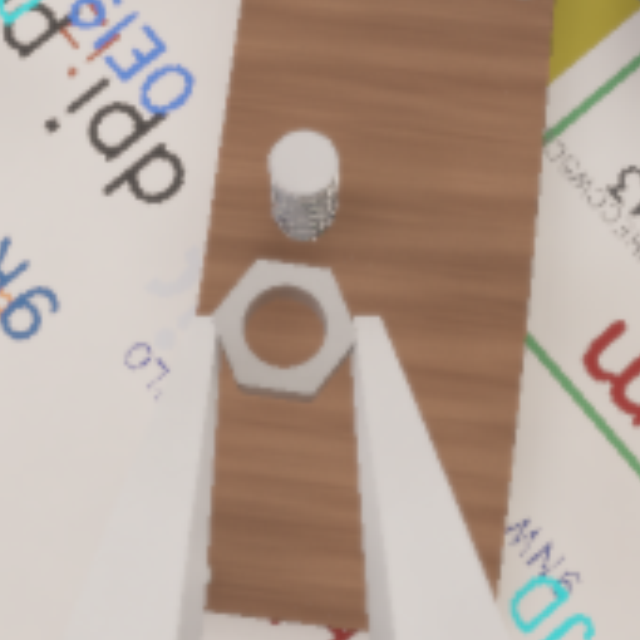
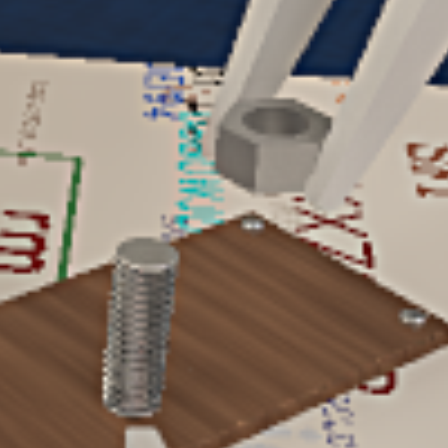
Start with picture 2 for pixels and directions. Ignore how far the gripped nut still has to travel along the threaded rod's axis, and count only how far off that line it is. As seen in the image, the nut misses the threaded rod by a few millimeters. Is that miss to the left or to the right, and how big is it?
To the right, 17.2 mm
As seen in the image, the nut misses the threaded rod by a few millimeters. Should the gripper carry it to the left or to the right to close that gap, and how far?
To the left, 17.2 mm
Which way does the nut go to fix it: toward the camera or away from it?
Toward the camera, 19.2 mm.
